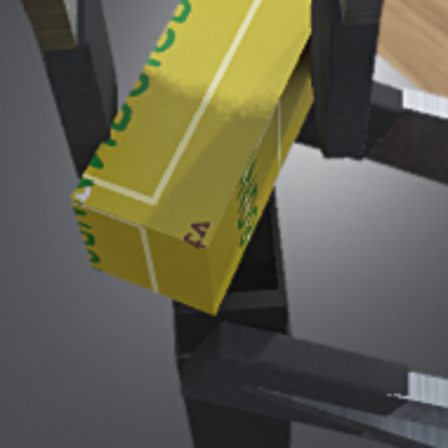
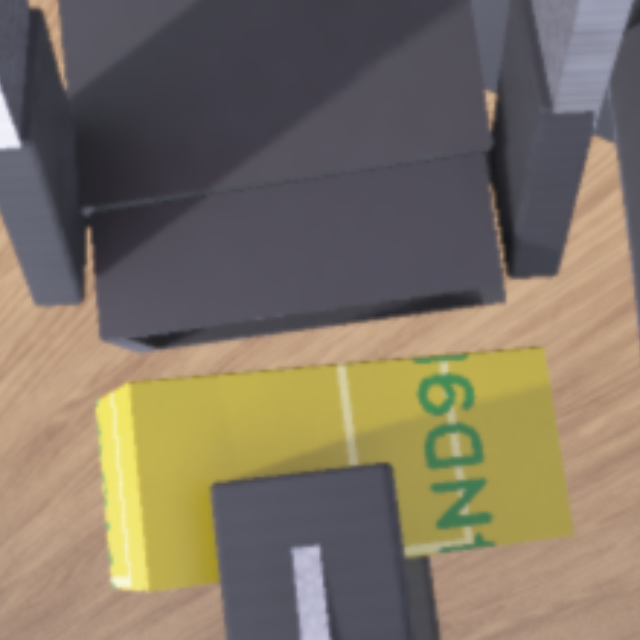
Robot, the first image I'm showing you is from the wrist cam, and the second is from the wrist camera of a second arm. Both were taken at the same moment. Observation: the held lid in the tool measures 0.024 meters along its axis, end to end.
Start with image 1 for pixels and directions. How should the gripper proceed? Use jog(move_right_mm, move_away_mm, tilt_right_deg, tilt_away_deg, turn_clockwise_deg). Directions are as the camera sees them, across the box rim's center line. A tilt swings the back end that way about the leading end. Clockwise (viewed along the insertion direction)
jog(0.0, 0.2, 0, 0, -27)
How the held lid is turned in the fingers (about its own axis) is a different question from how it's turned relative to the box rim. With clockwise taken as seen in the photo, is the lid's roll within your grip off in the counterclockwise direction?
No
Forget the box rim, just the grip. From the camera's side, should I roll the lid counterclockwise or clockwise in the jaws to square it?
counterclockwise
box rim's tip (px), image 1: (219, 177)
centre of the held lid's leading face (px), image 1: (218, 159)
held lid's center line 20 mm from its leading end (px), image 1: (213, 95)
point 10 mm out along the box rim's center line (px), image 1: (217, 148)
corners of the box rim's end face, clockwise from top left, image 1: (161, 67), (259, 58), (287, 305), (174, 314)
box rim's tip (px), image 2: (308, 321)
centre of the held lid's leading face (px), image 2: (316, 373)
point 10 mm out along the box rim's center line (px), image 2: (317, 397)
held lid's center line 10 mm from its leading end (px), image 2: (326, 450)
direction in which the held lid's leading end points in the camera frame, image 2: [-0.11, -0.97, 0.21]
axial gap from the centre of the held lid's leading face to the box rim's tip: 6.9 mm
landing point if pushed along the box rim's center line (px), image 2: (310, 321)
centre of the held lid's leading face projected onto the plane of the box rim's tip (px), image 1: (220, 178)
